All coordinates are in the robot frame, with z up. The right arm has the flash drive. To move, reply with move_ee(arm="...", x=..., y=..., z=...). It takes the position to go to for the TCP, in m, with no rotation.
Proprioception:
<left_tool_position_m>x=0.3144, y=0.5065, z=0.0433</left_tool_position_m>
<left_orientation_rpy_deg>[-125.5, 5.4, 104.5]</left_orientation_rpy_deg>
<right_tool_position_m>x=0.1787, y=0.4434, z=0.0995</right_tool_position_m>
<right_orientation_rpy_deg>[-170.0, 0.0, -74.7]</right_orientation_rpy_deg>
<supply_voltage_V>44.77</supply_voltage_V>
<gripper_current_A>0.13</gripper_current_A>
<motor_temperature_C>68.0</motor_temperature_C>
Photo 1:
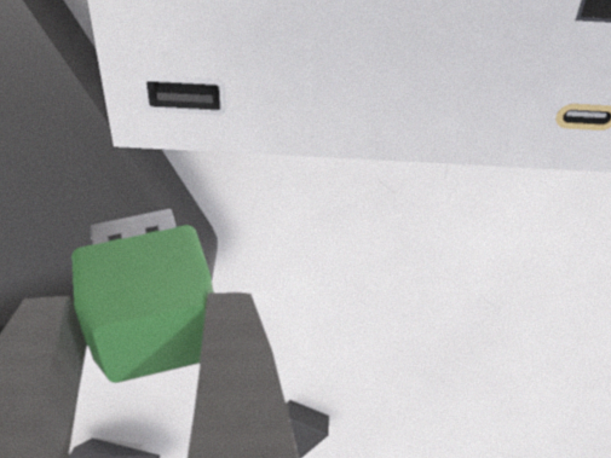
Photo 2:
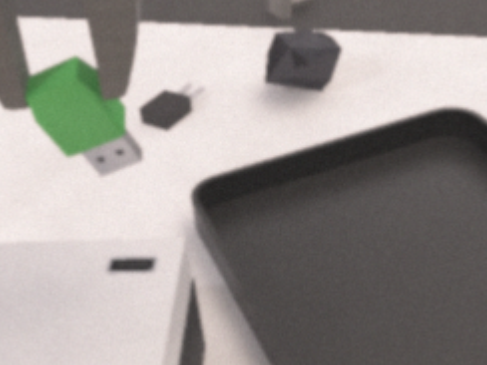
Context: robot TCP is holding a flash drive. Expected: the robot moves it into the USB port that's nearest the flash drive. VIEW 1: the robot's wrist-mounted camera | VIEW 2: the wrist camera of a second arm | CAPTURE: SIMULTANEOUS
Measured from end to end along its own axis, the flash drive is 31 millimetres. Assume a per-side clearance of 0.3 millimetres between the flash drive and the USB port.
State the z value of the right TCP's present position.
0.0995
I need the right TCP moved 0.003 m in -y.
move_ee(arm="right", x=0.1787, y=0.4404, z=0.0995)
